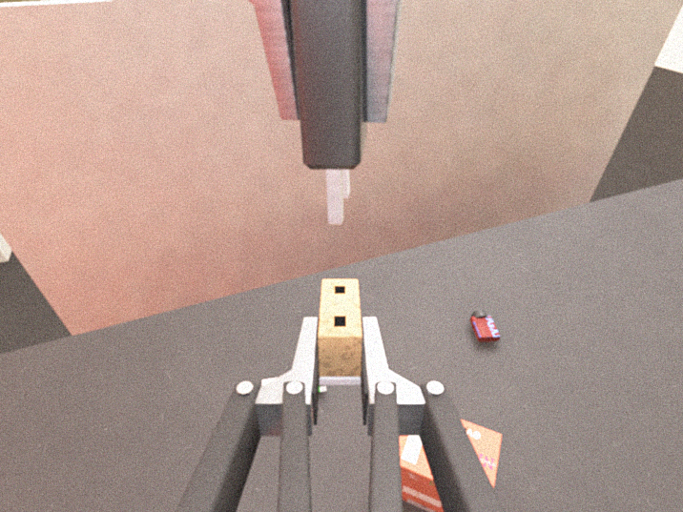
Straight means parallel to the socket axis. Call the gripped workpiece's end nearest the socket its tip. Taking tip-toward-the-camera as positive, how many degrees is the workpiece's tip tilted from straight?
-2 degrees
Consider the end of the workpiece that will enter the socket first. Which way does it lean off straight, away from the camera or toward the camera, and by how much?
Away from the camera, 2°
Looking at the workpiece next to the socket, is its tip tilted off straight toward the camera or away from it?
Its tip is tilted off away from the camera.
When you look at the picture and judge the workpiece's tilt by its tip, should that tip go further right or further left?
The tip should go further left.
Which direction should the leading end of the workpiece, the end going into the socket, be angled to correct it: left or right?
left
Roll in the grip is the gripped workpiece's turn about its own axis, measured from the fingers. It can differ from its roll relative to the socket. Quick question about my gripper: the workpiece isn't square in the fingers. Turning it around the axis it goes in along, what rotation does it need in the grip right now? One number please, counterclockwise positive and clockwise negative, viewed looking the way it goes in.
-5°
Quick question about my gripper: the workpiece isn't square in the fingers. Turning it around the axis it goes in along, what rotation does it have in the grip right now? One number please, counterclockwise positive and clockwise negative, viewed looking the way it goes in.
5°
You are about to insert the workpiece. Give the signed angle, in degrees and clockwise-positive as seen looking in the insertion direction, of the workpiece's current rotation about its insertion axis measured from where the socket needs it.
+6°
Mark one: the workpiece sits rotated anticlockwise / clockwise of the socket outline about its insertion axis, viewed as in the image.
clockwise
